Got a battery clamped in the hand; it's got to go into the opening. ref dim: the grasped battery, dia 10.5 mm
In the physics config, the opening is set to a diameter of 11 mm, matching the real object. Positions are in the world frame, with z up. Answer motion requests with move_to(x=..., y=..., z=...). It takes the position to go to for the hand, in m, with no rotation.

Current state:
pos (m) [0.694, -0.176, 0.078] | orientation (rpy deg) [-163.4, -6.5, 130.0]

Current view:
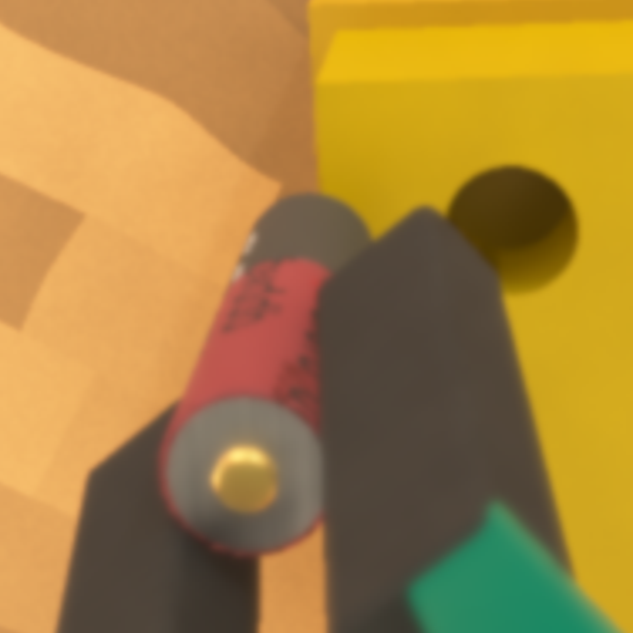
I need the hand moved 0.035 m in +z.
move_to(x=0.694, y=-0.176, z=0.113)
